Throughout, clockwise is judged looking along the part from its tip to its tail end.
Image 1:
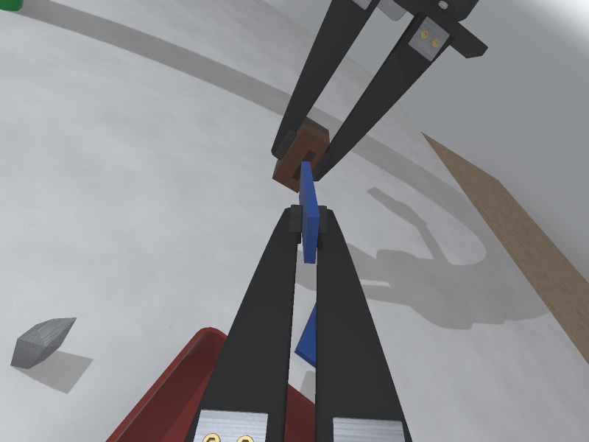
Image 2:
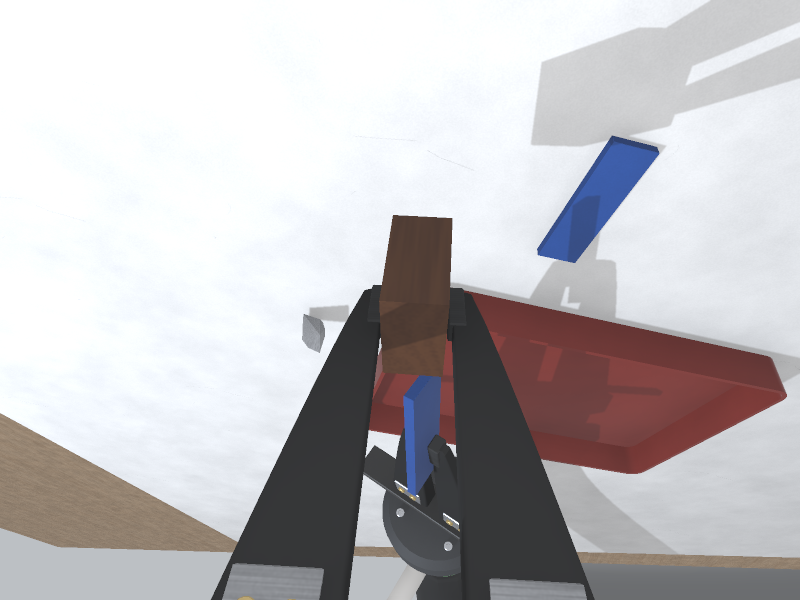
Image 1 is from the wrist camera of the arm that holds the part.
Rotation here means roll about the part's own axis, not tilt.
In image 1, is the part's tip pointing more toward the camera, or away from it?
away
